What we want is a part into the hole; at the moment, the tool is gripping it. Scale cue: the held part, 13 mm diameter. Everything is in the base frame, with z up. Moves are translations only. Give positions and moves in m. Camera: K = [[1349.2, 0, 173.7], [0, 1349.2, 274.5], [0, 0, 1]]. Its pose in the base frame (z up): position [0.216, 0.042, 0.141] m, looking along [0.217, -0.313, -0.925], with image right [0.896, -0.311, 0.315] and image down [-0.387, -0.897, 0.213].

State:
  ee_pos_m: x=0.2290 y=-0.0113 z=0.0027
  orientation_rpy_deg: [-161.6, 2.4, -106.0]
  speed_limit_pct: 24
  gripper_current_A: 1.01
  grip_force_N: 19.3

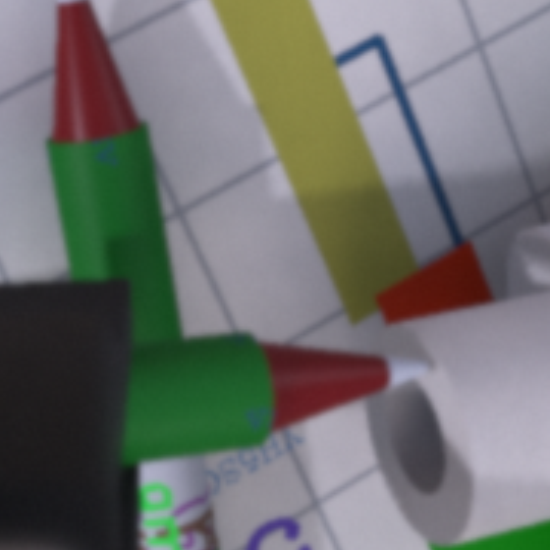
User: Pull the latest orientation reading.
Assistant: [-161.6, 2.4, -106.0]
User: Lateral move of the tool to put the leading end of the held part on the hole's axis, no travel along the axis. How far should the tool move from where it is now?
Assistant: x=-0.0025 y=-0.0108 z=-0.0068
